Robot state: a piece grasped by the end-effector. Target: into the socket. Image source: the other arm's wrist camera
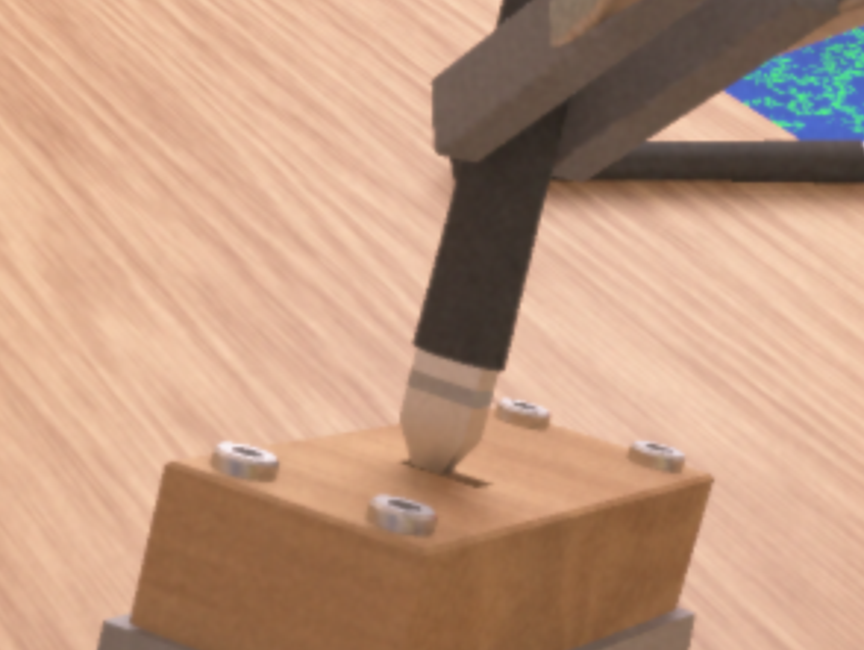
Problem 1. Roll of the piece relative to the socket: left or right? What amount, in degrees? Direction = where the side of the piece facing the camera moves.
left, 9°
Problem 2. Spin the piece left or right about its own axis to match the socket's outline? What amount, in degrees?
right, 9°
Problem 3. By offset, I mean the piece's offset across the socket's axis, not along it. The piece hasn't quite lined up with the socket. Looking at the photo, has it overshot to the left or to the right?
It has overshot to the left.
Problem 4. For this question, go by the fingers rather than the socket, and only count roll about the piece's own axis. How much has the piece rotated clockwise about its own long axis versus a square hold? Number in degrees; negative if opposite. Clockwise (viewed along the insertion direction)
-29
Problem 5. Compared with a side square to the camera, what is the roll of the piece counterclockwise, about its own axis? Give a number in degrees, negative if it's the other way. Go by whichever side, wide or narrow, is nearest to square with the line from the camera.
-31
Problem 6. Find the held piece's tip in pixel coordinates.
[429, 469]
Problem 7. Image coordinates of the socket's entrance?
[445, 473]
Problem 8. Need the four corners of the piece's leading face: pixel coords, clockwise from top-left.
[410, 464], [419, 463], [449, 474], [440, 475]
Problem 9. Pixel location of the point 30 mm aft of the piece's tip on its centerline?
[503, 178]
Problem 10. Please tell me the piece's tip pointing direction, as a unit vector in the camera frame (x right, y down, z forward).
[-0.21, 0.93, 0.30]
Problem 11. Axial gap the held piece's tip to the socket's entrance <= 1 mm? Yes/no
yes
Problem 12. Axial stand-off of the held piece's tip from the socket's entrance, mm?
0.2 mm
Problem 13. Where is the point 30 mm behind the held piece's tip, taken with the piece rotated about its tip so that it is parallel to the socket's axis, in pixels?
[504, 178]
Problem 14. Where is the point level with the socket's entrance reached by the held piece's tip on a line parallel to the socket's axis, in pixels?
[429, 470]
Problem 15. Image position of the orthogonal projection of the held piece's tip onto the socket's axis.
[445, 471]
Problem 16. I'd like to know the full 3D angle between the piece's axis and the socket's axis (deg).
0°
